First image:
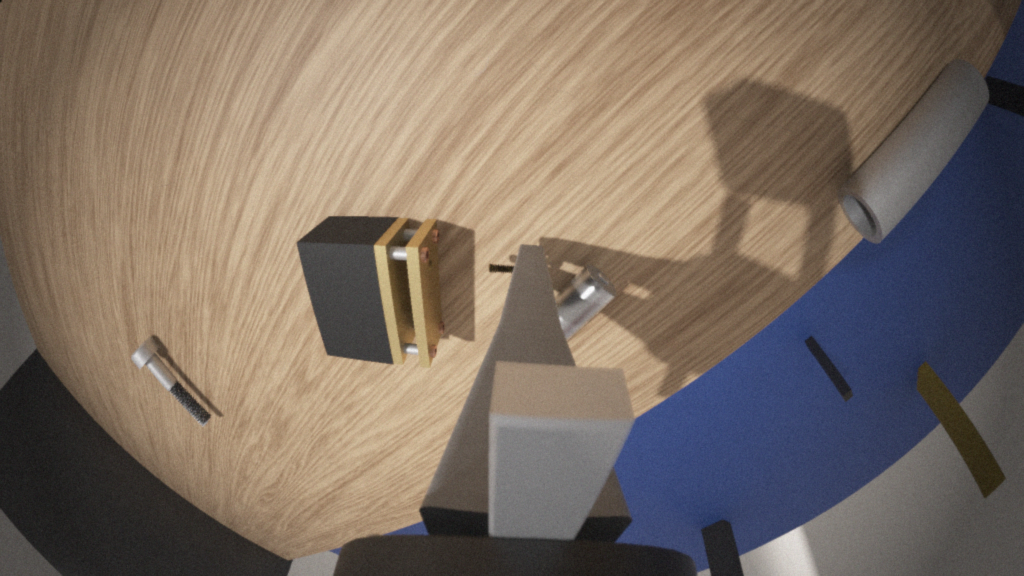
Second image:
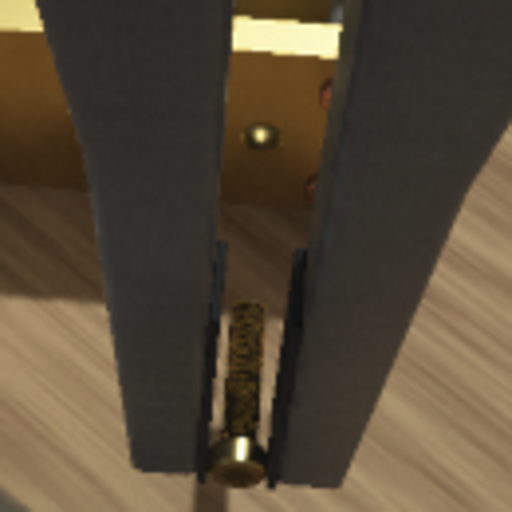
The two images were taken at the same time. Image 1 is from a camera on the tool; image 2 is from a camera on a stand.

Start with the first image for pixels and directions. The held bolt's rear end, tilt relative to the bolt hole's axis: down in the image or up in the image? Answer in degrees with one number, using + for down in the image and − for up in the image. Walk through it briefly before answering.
Tip at (488, 267)
10 mm back along its center line: (513, 269)
If it were straight, that would be at (513, 269)
The difference has a component of 0.3 px up in the image
At about 2.5 px/mm, that's 0.3 / 2.5 = 0.1 mm
Its rear end leans asin(0.1 / 10) = 1° that way, so its tip points down in the image
=> -1

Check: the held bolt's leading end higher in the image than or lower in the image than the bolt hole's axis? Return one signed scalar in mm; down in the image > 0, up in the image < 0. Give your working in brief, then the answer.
Tip at (488, 267), bolt hole at (430, 263)
Gap along the axis ≈ 24.2 mm
Pushed straight in, it lands at (430, 264)
Its miss has a component of 0.5 px down in the image
Scale that way ≈ 2.45 px/mm
Offset = 0.5 / 2.45 = 0.2 mm
=> +0.2
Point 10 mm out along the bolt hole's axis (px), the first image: (454, 265)
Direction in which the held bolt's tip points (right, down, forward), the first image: [-1.00, -0.06, 0.01]
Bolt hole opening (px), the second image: (262, 137)
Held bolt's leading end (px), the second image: (248, 307)
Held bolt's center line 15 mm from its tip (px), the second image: (240, 427)
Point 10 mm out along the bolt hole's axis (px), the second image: (257, 205)
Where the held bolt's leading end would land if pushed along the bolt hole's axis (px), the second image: (262, 135)

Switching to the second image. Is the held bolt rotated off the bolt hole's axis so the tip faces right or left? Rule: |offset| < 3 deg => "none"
none
